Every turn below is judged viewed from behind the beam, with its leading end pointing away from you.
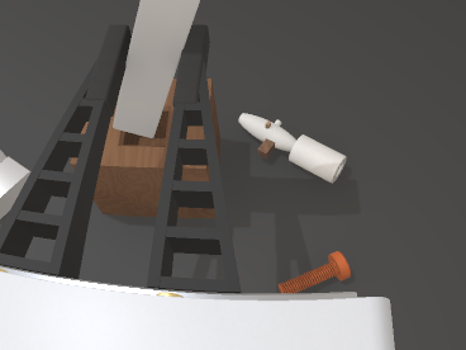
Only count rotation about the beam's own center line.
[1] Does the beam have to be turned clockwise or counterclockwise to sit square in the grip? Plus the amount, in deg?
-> 0°
